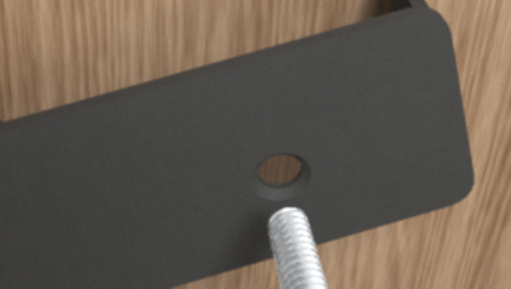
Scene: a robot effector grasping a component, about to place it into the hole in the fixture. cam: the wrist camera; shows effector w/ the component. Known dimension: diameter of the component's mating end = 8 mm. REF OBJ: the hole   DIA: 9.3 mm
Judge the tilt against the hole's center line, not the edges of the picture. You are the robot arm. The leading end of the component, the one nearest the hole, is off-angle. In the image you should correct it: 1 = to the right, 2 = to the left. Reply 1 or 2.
1
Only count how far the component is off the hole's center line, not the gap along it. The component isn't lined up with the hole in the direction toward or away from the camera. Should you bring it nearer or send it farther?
Nearer
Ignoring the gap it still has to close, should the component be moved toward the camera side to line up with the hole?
Yes
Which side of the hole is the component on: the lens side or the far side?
the far side
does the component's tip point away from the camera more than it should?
yes
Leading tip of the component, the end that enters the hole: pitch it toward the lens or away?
Toward the lens
